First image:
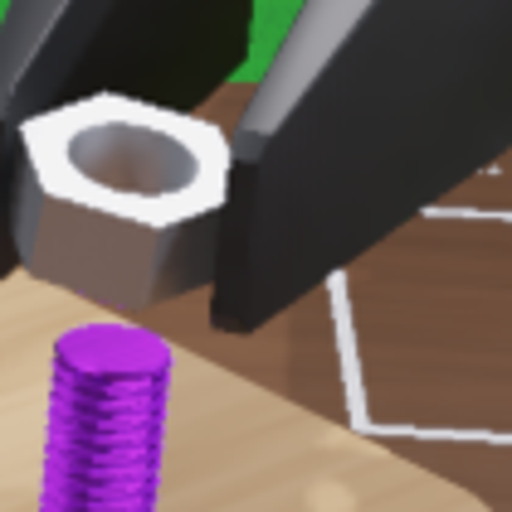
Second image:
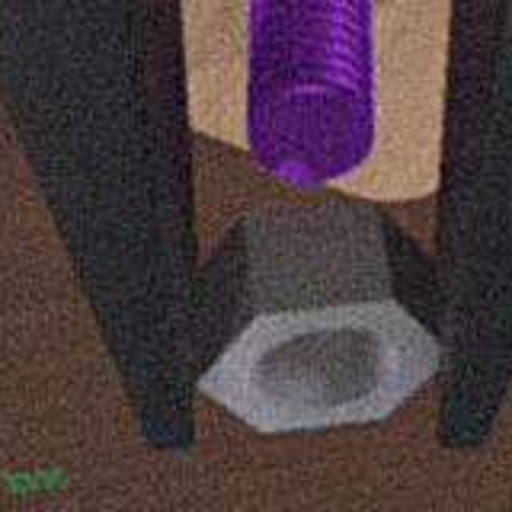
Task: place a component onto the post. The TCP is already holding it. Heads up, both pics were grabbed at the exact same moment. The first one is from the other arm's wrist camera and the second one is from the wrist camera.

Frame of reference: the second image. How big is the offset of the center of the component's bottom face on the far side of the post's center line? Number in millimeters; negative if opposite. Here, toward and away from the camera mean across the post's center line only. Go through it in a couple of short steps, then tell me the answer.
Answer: The second image: leading end at (308, 269), post at (310, 138)
The first image: leading end at (112, 246), post at (113, 347)
Let g be the gap along the axis, d the offset away from the second image's camera, and s the offset to the right in the second image
s ≈ -0.2 mm
In the second image it looks 9.2 mm out along the axis: 0.7 g + 0.72 d = 9.2
In the first image it looks 8.0 mm out along the axis: 0.9 g - 0.42 d - 0.1 s = 8.0
Solving: g = 10.2 mm, d = 2.9 mm
Final answer: 2.9

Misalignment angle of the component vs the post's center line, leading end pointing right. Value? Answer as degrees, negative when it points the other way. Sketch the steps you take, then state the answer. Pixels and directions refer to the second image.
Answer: Leading end at (308, 269)
10 mm back along its center line: (327, 388)
If it were straight, that would be at (307, 378)
The difference has a component of 19.5 px right
At about 14.12 px/mm, that's 19.5 / 14.12 = 1.4 mm
Its rear end leans asin(1.4 / 10) = 8° that way, so its leading end points left
Final answer: -8

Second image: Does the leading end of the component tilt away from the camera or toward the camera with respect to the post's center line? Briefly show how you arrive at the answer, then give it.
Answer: If it were straight, the component would be seen about 48° from end-on
It's seen about 56° from end-on
Its rear end leans 56 - 48 = 8° away from the camera, so its leading end points toward the camera
Final answer: Toward
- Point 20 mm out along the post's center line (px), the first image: (135, 122)
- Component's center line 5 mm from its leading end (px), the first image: (124, 195)
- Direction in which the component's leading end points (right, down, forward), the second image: [-0.14, -0.93, 0.35]
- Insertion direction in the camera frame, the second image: [0.00, -0.87, 0.48]
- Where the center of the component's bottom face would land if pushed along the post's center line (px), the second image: (308, 166)
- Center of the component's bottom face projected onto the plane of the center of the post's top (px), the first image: (101, 361)
